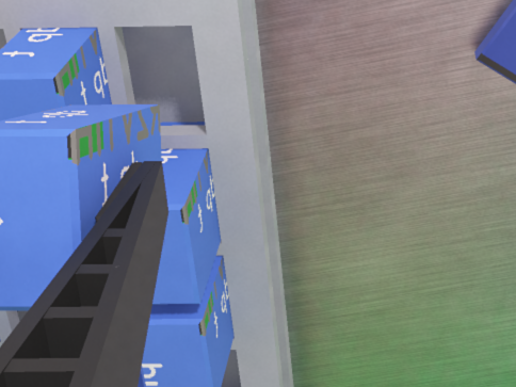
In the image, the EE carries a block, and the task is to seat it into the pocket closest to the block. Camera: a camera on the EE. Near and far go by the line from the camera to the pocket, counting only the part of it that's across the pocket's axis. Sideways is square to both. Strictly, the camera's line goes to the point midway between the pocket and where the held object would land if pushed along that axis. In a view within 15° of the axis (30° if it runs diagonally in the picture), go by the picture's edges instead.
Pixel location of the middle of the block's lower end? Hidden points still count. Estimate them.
(120, 174)
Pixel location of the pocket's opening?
(161, 82)
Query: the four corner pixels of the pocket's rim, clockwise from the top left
(113, 26), (191, 25), (206, 134), (133, 135)
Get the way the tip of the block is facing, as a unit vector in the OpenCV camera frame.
[0.04, -0.11, 0.99]
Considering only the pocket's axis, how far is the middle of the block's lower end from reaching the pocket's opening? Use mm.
39.1 mm
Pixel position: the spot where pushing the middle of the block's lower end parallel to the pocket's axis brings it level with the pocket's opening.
(169, 86)
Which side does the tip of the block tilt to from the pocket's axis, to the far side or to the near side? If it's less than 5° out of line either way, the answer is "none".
far side
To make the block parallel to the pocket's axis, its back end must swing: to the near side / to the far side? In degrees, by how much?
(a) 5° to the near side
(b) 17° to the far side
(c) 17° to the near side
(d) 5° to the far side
b
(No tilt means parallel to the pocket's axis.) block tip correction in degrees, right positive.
-13
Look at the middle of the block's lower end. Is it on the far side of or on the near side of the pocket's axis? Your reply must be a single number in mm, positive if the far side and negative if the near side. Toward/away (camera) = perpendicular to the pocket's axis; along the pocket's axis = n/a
0.0
